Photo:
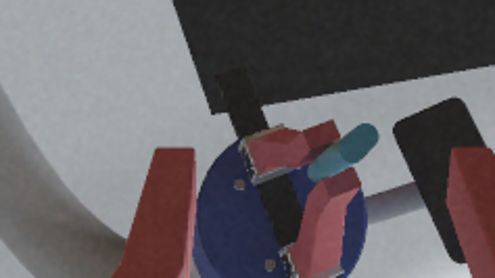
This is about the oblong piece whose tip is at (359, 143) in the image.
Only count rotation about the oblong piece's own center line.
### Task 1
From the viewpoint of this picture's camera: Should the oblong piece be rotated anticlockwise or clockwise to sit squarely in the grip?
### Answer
clockwise
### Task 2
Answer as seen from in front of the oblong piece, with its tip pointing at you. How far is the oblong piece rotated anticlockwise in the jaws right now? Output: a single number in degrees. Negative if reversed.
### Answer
22
